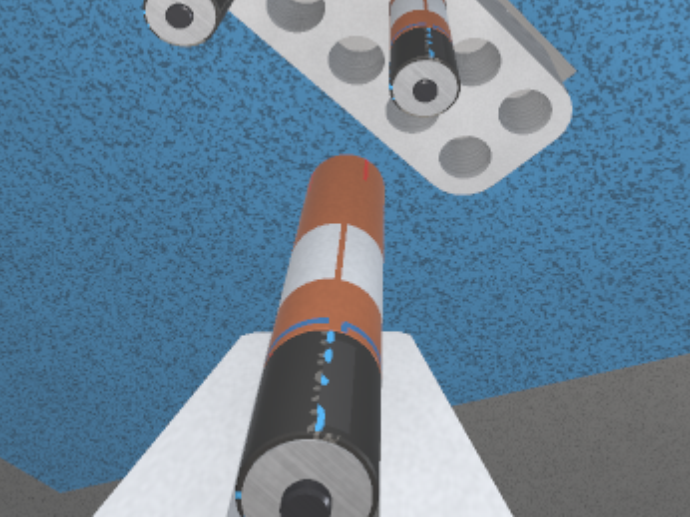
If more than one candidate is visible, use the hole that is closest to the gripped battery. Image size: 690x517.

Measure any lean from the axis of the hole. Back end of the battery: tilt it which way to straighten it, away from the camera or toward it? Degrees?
Away from the camera, 11.1°
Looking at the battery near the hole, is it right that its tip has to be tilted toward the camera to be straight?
Yes
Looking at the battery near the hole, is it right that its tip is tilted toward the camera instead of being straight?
No
